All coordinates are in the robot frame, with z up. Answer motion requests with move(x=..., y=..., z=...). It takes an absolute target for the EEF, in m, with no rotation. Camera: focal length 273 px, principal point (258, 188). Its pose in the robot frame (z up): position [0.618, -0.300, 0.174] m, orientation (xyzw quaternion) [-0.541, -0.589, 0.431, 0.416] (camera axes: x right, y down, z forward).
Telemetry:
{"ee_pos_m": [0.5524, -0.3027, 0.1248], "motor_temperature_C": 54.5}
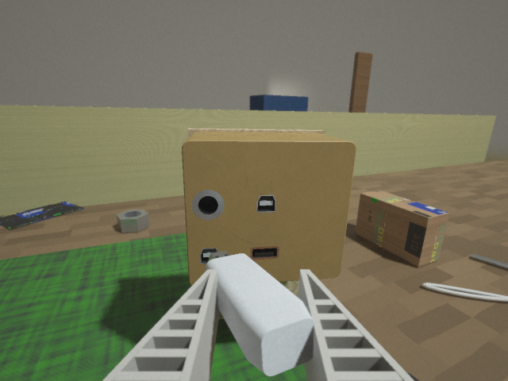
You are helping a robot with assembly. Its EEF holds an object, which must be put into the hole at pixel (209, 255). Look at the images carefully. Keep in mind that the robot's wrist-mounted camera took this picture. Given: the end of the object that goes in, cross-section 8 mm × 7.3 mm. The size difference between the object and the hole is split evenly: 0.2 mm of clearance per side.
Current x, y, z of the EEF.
[0.5524, -0.3027, 0.1248]
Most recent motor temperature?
54.5 C
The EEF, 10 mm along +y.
move(x=0.5524, y=-0.2927, z=0.1248)
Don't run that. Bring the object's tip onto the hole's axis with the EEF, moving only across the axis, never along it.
move(x=0.5533, y=-0.3068, z=0.1113)
